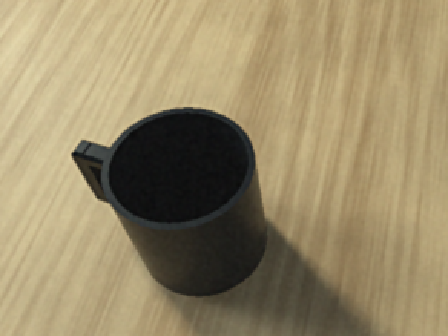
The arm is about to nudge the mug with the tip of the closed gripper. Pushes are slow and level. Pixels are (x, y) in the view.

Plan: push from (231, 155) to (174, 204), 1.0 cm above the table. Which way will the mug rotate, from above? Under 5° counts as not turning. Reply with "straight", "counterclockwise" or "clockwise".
counterclockwise
